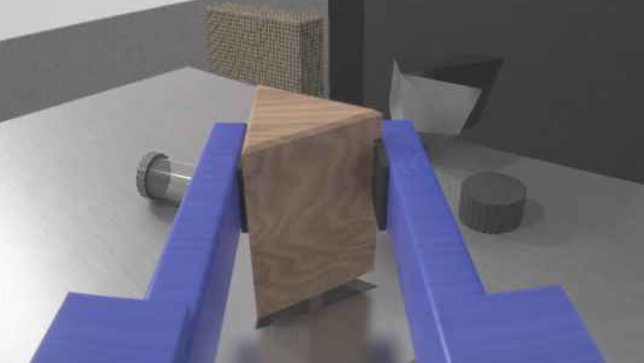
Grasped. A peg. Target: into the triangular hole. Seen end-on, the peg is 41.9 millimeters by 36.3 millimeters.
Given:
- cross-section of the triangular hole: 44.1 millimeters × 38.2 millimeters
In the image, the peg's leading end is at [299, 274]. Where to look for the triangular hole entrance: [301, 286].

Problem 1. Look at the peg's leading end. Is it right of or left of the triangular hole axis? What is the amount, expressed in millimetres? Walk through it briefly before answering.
Bottom at [299, 274], triangular hole at [301, 286]
Gap along the axis ≈ 4.5 mm
Pushed straight in, it lands at [299, 285]
Its miss has a component of 2.1 px left
Scale that way ≈ 3.05 px/mm
Offset = 2.1 / 3.05 = 0.7 mm
Answer: Left, 0.7 mm

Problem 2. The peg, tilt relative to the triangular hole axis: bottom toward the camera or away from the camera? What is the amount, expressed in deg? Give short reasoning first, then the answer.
If it were straight, the peg would be seen about 51° from end-on
It's seen about 47° from end-on
Its upper end leans 51 - 47 = 4° toward the camera, so its bottom points away from the camera
Answer: Away, 4°
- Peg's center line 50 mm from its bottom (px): [294, 143]
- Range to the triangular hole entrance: 18.6 cm
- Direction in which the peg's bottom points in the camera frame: [0.02, 0.95, 0.32]
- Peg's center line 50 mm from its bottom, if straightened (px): [295, 137]
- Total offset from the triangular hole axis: 0.9 mm
